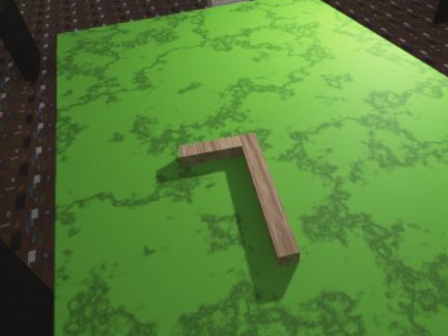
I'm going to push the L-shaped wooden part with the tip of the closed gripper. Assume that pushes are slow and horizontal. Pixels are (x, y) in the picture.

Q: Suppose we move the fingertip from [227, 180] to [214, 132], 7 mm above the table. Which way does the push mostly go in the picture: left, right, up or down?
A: up

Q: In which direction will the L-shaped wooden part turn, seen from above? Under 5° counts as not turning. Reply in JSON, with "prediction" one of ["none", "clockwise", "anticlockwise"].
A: {"prediction": "clockwise"}
